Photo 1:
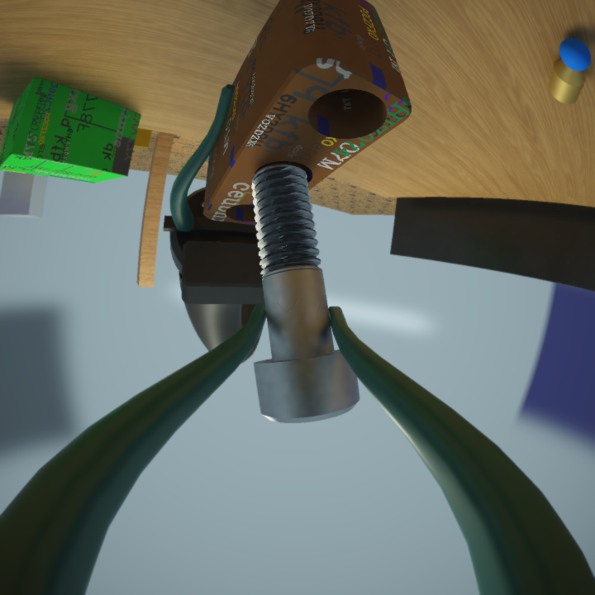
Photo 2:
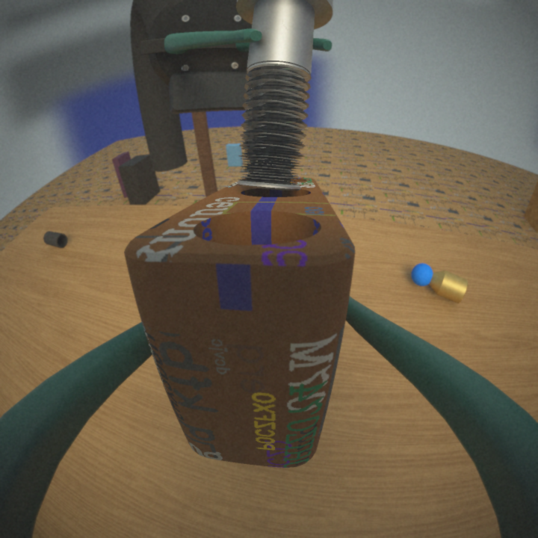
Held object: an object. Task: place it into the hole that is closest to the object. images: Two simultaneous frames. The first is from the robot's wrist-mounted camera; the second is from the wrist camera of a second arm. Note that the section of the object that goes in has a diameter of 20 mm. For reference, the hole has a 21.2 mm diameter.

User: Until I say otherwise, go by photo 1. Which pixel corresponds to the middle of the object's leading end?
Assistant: (278,177)
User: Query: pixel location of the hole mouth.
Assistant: (283,176)
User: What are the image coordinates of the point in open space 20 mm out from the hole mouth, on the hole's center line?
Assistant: (283,227)
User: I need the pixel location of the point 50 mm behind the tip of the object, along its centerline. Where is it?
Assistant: (298,318)
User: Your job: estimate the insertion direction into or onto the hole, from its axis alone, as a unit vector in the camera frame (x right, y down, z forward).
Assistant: [-0.02, -0.99, 0.12]
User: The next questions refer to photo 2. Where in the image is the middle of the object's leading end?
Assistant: (268,187)
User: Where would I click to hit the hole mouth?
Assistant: (275,191)
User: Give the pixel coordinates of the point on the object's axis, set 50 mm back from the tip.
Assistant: (281,38)
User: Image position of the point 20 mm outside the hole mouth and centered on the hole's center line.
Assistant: (275,126)
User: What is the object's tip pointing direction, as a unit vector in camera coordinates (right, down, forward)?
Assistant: [-0.08, 0.94, 0.34]
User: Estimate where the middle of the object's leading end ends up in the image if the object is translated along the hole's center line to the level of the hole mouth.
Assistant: (268,191)
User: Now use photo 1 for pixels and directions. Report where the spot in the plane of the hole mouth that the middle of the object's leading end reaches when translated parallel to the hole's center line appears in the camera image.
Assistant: (278,174)
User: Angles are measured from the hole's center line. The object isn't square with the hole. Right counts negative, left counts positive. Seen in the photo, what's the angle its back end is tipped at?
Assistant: -7°
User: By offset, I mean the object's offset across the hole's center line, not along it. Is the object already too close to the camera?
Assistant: Yes
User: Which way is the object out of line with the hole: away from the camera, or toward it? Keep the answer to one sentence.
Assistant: It is out of line toward the camera.
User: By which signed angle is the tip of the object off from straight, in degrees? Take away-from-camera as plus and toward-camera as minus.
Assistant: +2°
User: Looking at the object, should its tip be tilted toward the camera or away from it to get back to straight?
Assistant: toward
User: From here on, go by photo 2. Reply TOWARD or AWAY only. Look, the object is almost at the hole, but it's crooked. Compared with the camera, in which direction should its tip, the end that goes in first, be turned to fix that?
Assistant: AWAY
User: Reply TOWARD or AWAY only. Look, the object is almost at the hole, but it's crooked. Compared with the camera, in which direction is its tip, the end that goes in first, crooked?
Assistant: TOWARD
